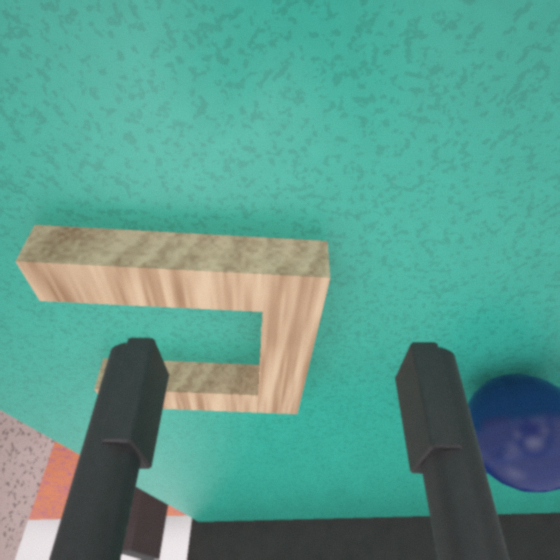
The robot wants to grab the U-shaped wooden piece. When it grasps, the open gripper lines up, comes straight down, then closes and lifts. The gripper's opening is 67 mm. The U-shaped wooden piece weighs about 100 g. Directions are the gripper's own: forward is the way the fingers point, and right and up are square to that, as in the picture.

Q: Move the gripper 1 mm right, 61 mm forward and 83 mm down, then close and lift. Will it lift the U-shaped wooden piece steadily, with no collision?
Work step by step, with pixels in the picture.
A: Open fingertips: (220, 331) and (350, 333)
Their height above the table: 10 mm
Way in: clear.
The fingers overlap it by 11 mm from their tips.
Width at the pads: 26 mm
Once gripped, the pads press on it head-on.
Weight: about 100 g
Center of mass: (218, 341), 38 mm horizontally from the middle of where it's gripped
The pads can hold that.
Answer: Yes.
